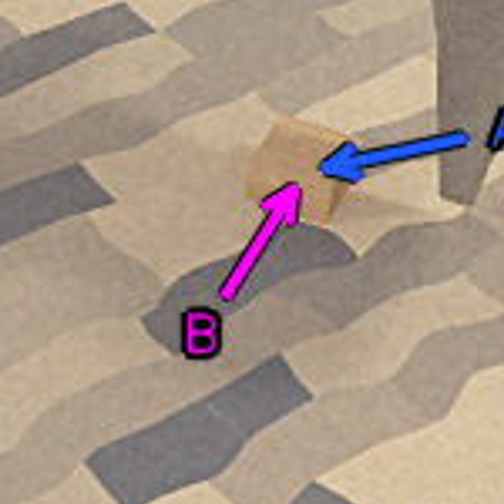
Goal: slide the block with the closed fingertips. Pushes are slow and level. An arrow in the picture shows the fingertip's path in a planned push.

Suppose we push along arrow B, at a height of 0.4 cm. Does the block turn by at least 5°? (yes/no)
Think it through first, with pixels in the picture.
The push goes from [225, 294] to [292, 190].
In the picture, it goes mostly up.
The center of mass is at [303, 168]. Projected to the push's height, it's at [303, 174].
The push's line passes through the center of mass.
Pushing up, through the center of mass, slides it with almost no turn.
Answer: no
